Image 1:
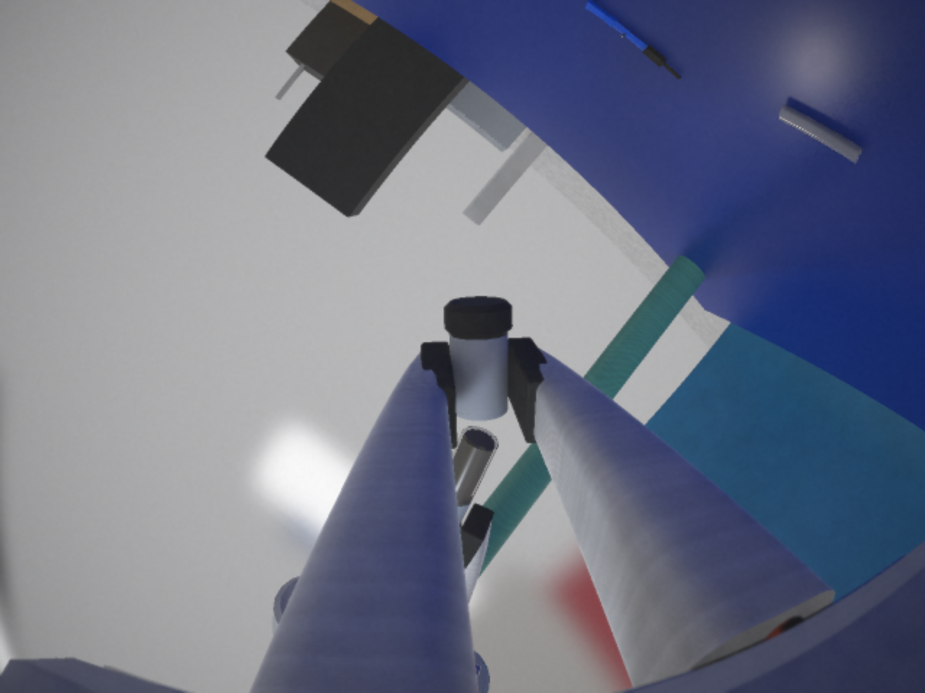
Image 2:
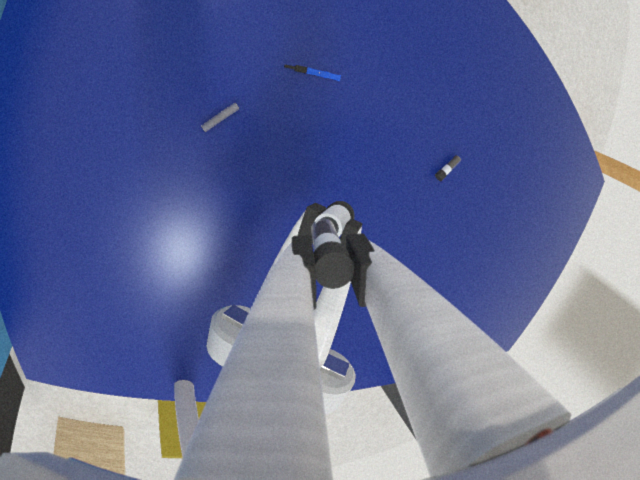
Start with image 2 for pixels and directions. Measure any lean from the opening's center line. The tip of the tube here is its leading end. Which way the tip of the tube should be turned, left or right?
It should be turned to the right.
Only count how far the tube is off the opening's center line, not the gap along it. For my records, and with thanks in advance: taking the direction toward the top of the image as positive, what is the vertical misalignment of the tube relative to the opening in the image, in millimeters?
+2.7 mm
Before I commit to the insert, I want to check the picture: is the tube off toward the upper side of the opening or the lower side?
It's off toward the upper side in the picture.
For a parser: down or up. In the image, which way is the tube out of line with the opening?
up
